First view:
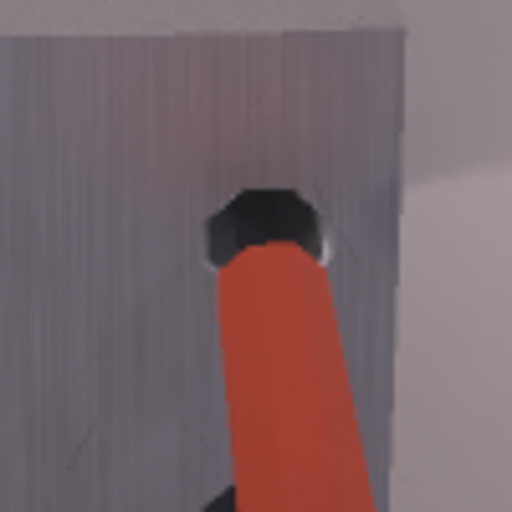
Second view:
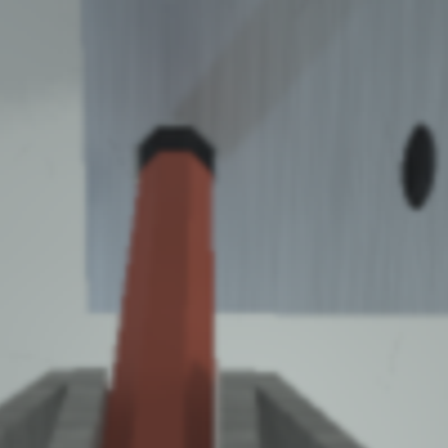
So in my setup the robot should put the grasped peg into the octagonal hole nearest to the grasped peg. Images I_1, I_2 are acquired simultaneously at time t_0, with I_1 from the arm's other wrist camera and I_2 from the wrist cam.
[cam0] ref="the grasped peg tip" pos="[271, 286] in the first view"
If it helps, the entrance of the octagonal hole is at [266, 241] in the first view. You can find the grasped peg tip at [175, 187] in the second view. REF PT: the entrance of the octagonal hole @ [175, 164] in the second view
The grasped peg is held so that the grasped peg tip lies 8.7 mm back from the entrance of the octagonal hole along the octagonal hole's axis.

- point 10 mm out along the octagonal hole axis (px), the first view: [274, 296]
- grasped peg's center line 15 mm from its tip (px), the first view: [285, 378]
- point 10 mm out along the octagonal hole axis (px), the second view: [173, 188]
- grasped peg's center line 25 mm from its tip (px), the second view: [171, 259]
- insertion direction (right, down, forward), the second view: [-0.01, -0.39, 0.92]
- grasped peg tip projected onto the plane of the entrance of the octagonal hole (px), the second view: [176, 165]
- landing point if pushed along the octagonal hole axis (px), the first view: [264, 239]
